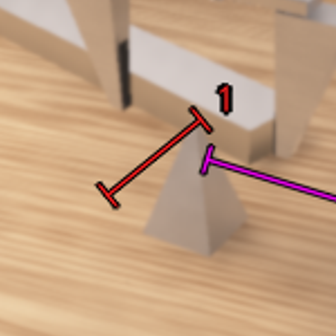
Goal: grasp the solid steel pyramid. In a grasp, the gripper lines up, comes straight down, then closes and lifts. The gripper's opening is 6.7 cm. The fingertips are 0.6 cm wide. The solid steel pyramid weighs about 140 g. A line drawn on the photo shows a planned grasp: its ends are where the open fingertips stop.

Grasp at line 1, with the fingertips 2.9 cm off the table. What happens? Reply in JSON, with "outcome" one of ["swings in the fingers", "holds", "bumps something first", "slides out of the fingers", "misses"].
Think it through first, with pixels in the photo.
Open fingertips: (107, 195) and (200, 119)
Way in: clear.
Between the pads: nothing. They close 0.7 cm to the side of it.
Answer: {"outcome": "misses"}
